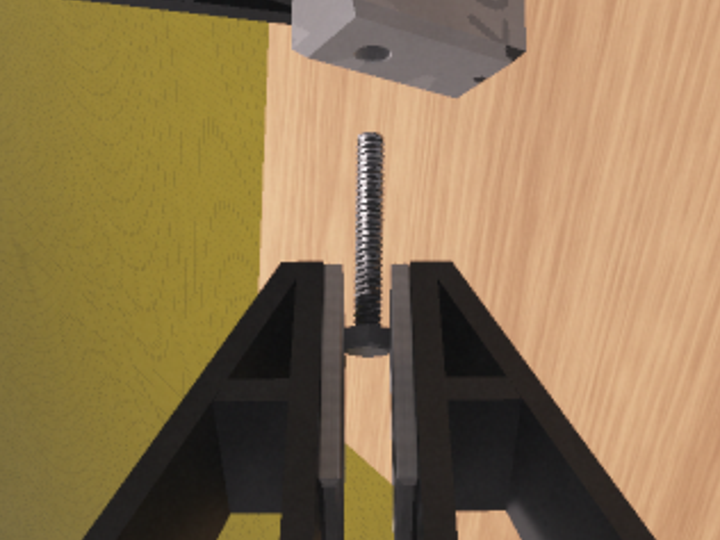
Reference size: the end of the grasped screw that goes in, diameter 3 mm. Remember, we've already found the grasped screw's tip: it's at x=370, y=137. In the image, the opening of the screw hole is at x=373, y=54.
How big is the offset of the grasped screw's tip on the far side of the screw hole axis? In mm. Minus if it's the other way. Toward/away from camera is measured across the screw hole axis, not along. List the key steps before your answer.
Tip at x=370, y=137, screw hole at x=373, y=54
Gap along the axis ≈ 9.0 mm
Pushed straight in, it lands at x=370, y=58
Its miss has a component of 4.1 px away from the camera
Scale that way ≈ 4.36 px/mm
Offset = 4.1 / 4.36 = 0.9 mm
Answer: +0.9
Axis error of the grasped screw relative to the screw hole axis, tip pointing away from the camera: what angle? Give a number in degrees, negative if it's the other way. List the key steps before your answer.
If it were straight, the grasped screw would be seen about 67° from end-on
It's seen about 65° from end-on
Its rear end leans 67 - 65 = 2° toward the camera, so its tip points away from the camera
Answer: +2
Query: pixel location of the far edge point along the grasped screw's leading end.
x=370, y=143
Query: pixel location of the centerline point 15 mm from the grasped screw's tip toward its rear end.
x=368, y=271
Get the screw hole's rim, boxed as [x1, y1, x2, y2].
[356, 46, 390, 62]
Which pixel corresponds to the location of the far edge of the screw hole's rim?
x=373, y=62
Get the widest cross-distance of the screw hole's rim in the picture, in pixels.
34 px
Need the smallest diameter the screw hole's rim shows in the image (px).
16 px
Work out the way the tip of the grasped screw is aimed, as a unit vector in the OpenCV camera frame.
[0.01, -0.97, 0.23]
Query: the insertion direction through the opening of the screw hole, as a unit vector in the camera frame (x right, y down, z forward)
[-0.01, -0.98, 0.19]
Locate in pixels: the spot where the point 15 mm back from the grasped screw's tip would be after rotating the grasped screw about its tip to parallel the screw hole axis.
x=372, y=272
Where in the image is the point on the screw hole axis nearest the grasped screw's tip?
x=373, y=133
